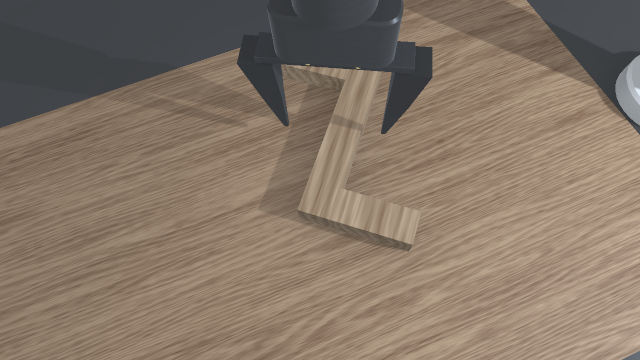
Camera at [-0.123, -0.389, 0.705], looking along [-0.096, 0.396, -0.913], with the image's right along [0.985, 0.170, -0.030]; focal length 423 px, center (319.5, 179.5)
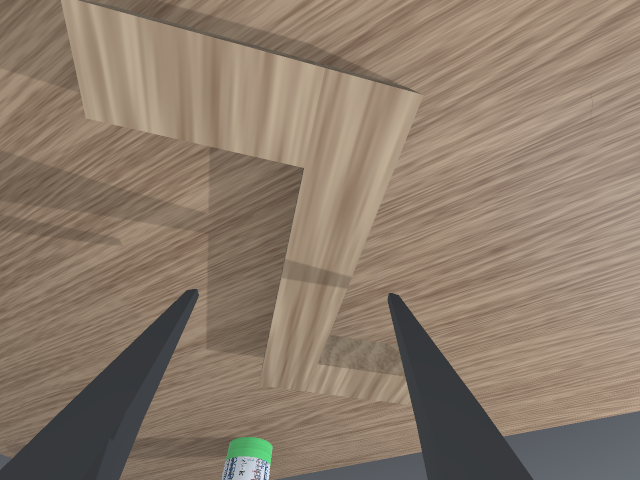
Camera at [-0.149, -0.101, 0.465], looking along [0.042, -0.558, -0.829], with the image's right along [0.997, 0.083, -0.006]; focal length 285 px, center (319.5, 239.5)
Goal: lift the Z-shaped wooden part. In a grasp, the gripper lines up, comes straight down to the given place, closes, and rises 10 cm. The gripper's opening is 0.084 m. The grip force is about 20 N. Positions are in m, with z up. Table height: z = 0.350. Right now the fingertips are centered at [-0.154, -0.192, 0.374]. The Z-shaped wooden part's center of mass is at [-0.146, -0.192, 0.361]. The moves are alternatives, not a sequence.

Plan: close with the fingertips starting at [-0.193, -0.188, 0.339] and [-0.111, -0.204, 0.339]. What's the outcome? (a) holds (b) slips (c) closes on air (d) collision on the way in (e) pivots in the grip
d

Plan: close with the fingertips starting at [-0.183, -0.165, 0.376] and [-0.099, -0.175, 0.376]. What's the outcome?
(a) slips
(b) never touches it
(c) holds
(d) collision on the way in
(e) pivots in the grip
b

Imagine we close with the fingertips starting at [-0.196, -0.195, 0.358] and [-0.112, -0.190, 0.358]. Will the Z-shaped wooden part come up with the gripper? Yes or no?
Yes

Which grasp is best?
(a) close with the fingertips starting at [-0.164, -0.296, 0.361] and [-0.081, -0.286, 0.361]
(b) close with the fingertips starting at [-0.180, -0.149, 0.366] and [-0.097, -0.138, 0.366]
(b)

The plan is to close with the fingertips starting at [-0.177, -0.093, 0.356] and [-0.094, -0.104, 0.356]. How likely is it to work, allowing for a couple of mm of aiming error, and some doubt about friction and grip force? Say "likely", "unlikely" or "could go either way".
unlikely

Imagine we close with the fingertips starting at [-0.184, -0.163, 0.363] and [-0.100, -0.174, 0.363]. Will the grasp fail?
No

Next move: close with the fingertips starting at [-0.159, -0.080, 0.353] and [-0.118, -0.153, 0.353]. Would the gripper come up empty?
Yes.

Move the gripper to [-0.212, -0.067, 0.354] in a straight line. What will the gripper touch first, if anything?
The Z-shaped wooden part

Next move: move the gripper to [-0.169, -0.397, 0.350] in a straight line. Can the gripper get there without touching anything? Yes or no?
No

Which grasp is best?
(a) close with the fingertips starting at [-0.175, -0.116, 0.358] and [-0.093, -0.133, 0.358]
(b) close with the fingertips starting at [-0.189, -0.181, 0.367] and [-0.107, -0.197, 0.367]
(b)
